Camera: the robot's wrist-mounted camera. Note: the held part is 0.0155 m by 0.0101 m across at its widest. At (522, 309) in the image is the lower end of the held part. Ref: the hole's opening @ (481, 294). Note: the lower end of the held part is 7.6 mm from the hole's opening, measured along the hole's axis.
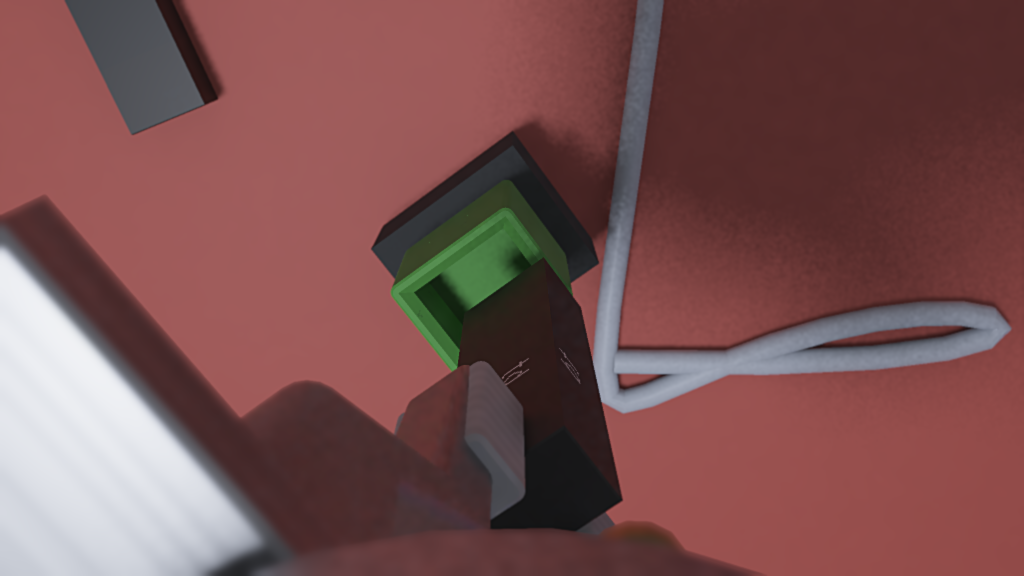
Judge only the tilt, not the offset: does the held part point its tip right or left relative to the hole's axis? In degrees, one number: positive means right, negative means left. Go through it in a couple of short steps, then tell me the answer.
Tip at (522, 309)
50 mm back along its center line: (528, 440)
If it were straight, that would be at (526, 441)
The difference has a component of 1.2 px right
At about 8.77 px/mm, that's 1.2 / 8.77 = 0.1 mm
Its back end leans asin(0.1 / 50) = 0° that way
=> 0
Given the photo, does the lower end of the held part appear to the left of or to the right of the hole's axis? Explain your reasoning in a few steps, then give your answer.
Tip at (522, 309), hole at (481, 294)
Gap along the axis ≈ 7.6 mm
Pushed straight in, it lands at (522, 295)
Its miss has a component of 40.5 px right
Scale that way ≈ 6.04 px/mm
Offset = 40.5 / 6.04 = 6.7 mm
=> right
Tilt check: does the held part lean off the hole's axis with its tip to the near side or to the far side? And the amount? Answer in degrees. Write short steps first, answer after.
If it were straight, the held part would be seen about 17° from end-on
It's seen about 17° from end-on
Its back end leans 17 - 17 = 0°
=> 0°
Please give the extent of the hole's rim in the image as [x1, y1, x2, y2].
[412, 230, 550, 355]
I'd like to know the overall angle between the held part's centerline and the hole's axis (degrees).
0
